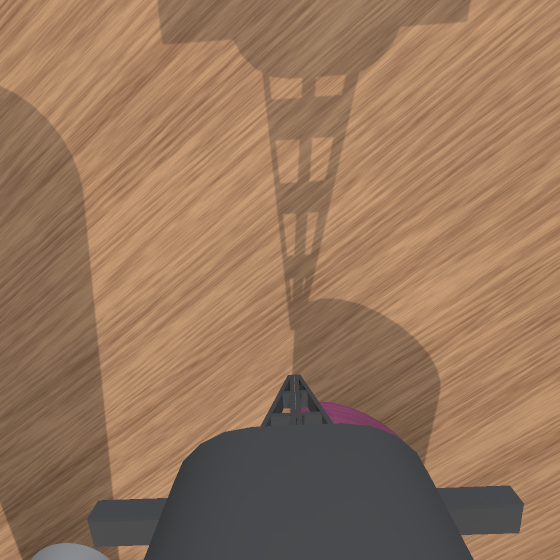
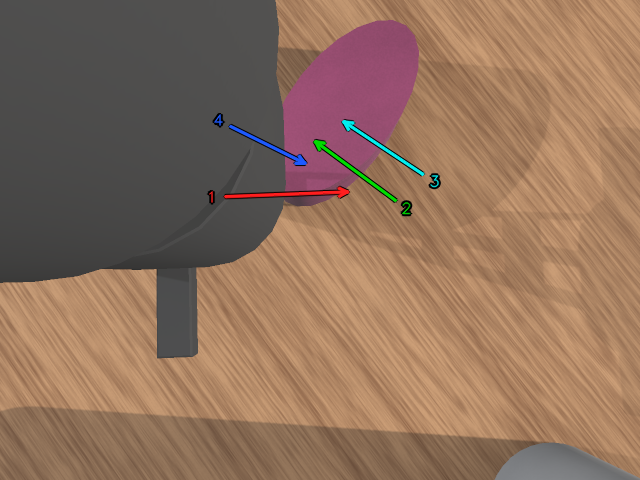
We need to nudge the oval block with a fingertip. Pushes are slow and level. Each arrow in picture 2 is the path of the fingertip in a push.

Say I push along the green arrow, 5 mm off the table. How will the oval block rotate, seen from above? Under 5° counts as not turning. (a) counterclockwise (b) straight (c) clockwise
c
